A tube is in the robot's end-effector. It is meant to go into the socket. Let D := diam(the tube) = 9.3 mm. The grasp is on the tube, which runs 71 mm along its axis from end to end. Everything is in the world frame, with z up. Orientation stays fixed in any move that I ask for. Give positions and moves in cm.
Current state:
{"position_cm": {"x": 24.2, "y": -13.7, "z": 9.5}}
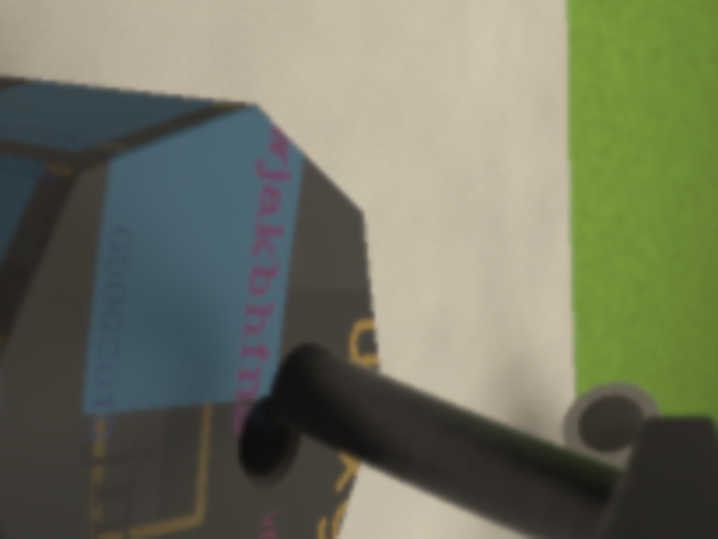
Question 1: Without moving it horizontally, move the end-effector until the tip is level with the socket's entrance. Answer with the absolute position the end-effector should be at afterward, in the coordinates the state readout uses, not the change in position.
{"x": 24.2, "y": -13.7, "z": 8.8}
